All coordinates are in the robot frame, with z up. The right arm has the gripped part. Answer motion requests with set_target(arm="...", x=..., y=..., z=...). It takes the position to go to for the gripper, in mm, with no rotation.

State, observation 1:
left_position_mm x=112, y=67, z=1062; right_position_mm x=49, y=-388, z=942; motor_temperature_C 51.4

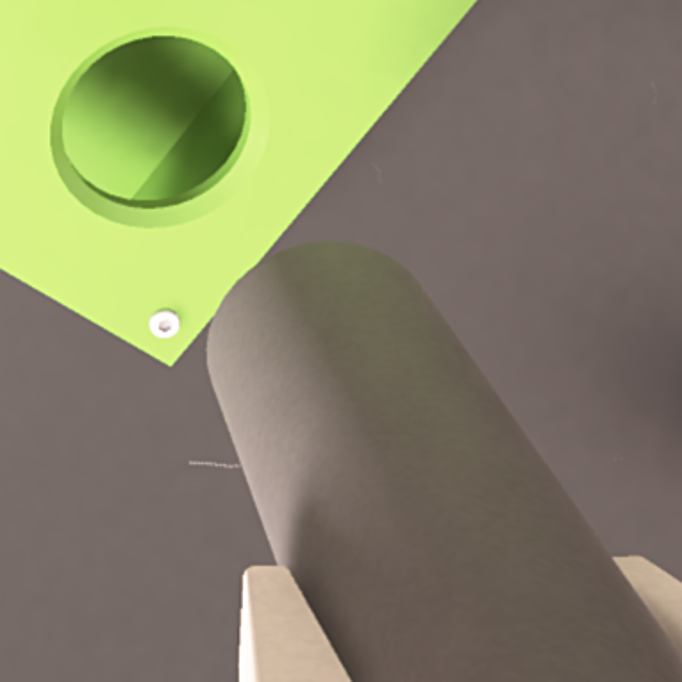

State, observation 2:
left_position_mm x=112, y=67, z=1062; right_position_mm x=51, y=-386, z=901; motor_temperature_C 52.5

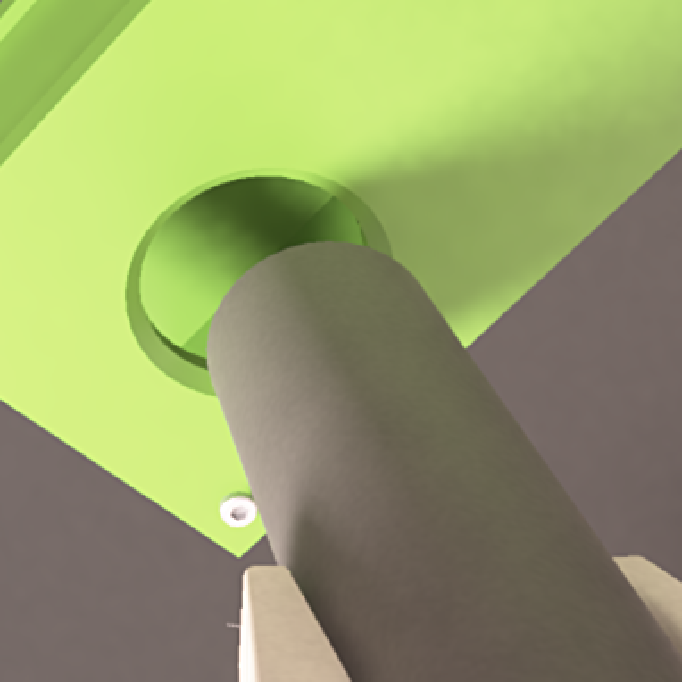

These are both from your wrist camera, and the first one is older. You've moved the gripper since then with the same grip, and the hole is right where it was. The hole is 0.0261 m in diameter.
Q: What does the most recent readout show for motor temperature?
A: 52.5 C
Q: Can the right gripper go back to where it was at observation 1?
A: set_target(arm="right", x=49, y=-388, z=942)
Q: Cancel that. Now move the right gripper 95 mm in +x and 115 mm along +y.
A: set_target(arm="right", x=146, y=-271, z=901)
